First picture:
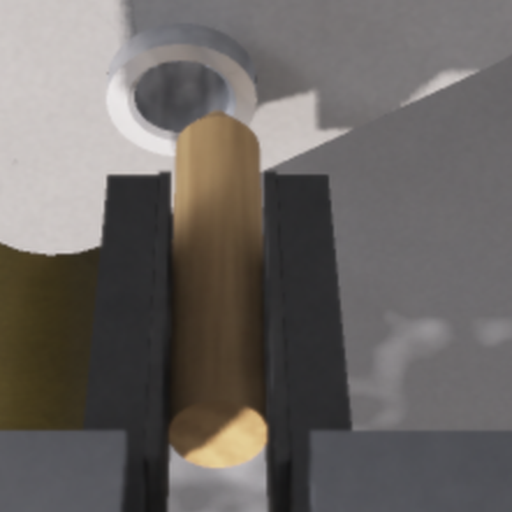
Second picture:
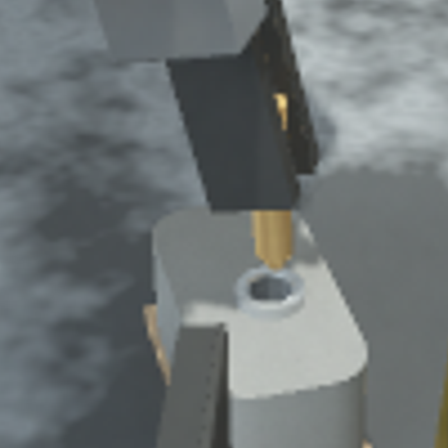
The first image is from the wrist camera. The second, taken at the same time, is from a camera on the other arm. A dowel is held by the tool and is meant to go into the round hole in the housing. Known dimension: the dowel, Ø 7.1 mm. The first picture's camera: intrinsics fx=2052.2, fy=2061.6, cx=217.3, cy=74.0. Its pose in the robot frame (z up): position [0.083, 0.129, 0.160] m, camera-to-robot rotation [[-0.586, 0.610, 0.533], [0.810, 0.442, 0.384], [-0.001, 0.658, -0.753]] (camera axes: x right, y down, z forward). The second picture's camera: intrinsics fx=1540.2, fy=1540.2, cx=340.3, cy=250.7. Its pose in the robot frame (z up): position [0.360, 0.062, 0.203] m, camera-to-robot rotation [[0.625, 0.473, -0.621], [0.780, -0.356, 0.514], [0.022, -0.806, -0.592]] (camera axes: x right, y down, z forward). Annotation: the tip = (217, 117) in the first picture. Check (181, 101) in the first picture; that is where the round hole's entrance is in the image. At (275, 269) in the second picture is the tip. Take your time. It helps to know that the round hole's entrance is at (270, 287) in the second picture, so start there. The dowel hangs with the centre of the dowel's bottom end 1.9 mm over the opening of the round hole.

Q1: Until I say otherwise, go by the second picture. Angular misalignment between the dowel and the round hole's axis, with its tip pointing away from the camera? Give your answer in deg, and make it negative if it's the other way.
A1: -1
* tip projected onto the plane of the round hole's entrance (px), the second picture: (275, 277)
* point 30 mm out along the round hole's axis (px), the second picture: (269, 149)
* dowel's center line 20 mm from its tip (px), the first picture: (217, 282)
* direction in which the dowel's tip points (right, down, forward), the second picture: [0.02, 0.81, 0.58]
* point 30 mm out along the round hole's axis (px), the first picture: (176, 372)

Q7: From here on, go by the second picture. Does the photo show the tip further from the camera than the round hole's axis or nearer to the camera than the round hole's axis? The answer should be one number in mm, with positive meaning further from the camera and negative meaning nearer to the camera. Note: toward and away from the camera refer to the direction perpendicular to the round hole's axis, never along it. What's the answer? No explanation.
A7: +2.9

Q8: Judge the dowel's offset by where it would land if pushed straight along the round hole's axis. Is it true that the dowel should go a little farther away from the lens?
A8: No
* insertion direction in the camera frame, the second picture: [-0.02, 0.81, 0.59]
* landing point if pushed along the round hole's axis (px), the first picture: (217, 102)
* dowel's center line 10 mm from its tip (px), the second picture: (272, 224)
